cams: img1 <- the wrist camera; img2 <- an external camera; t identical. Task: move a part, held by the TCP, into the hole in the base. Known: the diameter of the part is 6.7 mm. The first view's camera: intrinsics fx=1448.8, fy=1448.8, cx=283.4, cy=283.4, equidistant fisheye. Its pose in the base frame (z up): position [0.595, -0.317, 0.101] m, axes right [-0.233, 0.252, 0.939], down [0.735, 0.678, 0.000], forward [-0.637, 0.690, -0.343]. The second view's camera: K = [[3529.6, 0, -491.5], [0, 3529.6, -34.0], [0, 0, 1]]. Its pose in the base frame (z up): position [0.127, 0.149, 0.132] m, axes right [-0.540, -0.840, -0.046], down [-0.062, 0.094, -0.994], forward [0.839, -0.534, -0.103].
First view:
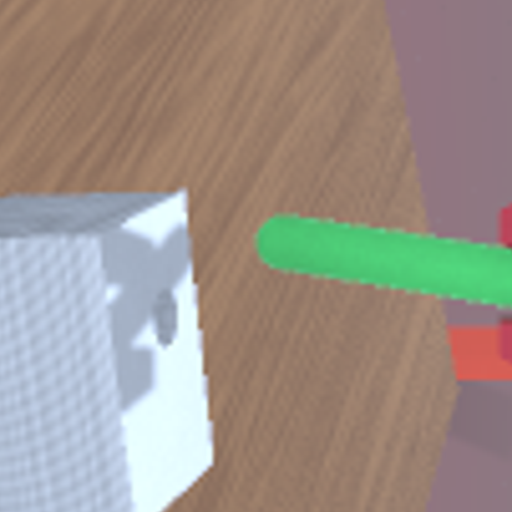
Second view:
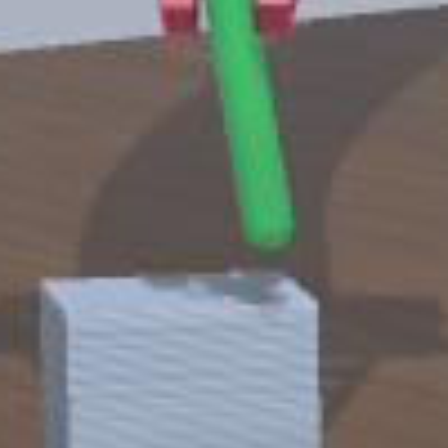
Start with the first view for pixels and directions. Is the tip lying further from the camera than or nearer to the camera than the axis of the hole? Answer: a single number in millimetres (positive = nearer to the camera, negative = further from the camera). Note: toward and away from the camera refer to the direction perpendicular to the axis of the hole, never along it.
-9.1
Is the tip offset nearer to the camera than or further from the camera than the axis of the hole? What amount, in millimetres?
Further, 9.1 mm
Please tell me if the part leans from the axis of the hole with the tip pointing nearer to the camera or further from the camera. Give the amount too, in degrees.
Further, 4°
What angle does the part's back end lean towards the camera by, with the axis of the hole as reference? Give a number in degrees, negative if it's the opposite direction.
4
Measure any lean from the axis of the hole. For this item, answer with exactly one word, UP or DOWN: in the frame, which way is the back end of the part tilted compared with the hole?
DOWN
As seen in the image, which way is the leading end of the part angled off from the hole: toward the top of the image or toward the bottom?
top
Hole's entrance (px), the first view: [165, 317]
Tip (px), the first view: [259, 238]
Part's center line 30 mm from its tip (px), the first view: [494, 275]
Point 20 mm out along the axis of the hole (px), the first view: [326, 319]
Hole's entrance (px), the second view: [208, 293]
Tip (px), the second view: [272, 247]
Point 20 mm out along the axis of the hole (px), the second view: [204, 154]
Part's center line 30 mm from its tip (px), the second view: [234, 35]
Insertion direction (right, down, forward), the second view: [0.05, 0.99, 0.10]
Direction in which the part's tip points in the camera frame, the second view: [0.17, 0.98, 0.00]
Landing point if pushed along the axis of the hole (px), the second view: [273, 306]
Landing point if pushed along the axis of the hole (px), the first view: [196, 239]
